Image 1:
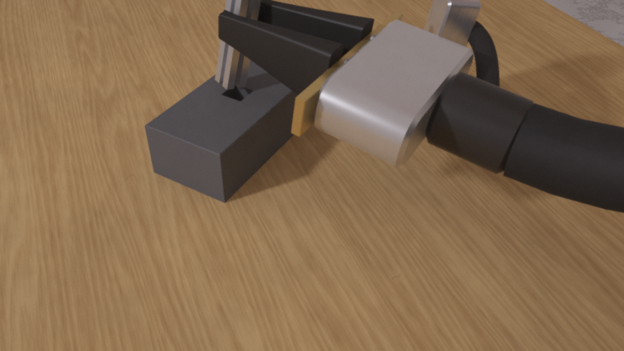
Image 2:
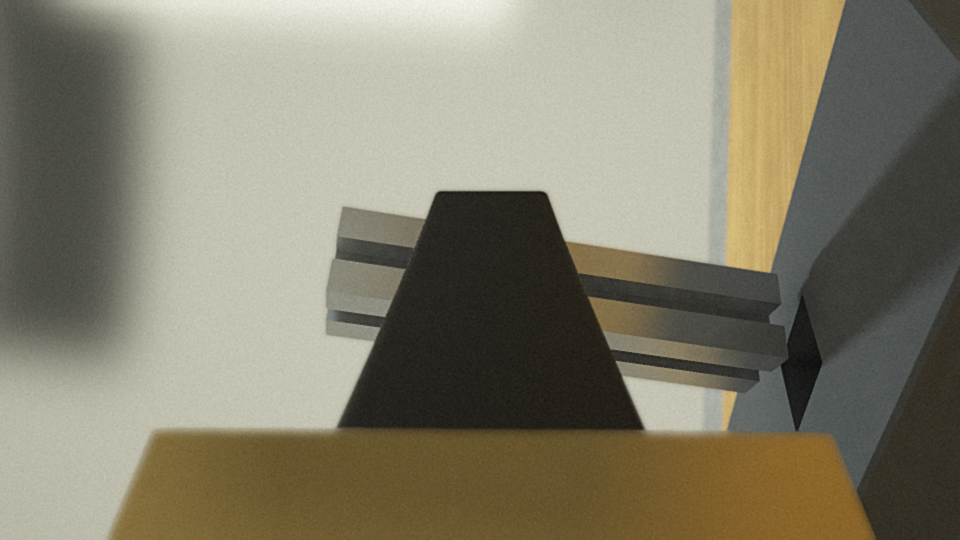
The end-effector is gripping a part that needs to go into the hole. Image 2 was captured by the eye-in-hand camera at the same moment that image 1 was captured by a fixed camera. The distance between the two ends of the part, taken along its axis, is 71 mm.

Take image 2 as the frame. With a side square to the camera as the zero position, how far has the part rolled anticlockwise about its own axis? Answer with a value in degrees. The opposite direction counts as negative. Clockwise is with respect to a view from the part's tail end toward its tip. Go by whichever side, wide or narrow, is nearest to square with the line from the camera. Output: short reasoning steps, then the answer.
Across its tip, its midline runs from (756, 295) to (765, 376)
Square to the camera, that would run from (766, 290) to (754, 379)
So it's rolled about 29° anticlockwise
Answer: 29
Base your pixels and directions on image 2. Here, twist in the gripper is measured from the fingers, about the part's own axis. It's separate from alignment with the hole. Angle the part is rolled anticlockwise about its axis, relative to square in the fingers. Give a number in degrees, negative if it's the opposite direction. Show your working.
Across its tip, its midline runs from (756, 295) to (765, 376)
Square in the fingers, that would run from (749, 304) to (773, 367)
So it's rolled about 21° clockwise
Answer: -21
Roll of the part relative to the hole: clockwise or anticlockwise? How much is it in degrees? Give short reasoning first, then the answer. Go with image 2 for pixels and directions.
Across its tip, its midline runs from (756, 295) to (765, 376)
Matched to the hole, that would run from (749, 305) to (773, 367)
So it's rolled about 21° clockwise
Answer: 21° clockwise
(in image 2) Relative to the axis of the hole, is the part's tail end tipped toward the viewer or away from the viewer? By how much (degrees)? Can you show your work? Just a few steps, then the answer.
If it were straight, the part would be seen about 77° from end-on
It's seen about 64° from end-on
Its tail end leans 77 - 64 = 13° toward the viewer, so its tip points away from the viewer
Answer: 13° toward
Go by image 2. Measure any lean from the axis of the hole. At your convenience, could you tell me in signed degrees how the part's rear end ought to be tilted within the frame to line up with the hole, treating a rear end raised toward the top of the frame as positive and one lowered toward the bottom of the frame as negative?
-3°
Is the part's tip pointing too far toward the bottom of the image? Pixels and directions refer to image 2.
Yes
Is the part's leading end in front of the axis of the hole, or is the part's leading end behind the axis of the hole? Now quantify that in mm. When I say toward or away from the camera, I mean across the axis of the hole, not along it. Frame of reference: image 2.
4.2 mm behind
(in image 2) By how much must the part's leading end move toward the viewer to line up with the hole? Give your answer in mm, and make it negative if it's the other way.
4.2
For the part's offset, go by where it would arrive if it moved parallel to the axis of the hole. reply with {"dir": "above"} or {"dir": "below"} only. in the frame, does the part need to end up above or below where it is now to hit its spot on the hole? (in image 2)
{"dir": "below"}
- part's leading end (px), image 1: (230, 83)
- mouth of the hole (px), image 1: (237, 92)
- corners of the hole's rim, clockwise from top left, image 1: (221, 94), (234, 84), (254, 90), (240, 101)
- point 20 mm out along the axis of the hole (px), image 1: (235, 66)
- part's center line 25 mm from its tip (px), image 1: (235, 49)
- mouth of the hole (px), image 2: (799, 363)
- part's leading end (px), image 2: (760, 334)
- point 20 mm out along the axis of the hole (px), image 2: (672, 352)
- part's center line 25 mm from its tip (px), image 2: (615, 313)
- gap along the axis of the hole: 5.2 mm
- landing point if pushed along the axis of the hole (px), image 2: (793, 337)
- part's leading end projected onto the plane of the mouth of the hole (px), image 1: (230, 89)
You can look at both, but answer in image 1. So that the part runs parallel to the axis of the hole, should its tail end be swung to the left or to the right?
left
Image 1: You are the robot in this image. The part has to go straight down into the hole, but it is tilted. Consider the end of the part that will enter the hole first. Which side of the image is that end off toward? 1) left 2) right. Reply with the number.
1
